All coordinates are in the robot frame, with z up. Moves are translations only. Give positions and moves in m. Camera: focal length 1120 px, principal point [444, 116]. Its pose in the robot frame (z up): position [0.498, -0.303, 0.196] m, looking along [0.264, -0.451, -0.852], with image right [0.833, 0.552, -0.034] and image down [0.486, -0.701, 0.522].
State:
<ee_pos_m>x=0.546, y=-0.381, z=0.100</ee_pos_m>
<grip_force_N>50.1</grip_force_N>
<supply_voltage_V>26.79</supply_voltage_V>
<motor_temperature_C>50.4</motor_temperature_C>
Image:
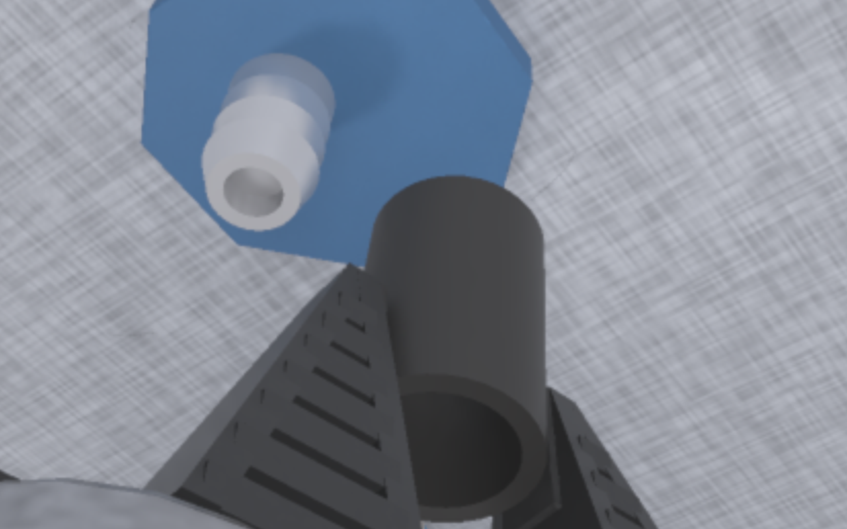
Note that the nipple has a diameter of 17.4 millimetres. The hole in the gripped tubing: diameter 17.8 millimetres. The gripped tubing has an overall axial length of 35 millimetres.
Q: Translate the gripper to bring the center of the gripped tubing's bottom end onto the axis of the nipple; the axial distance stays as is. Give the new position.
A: x=0.522, y=-0.398, z=0.100
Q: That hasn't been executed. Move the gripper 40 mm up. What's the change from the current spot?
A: x=0.000, y=0.000, z=0.040
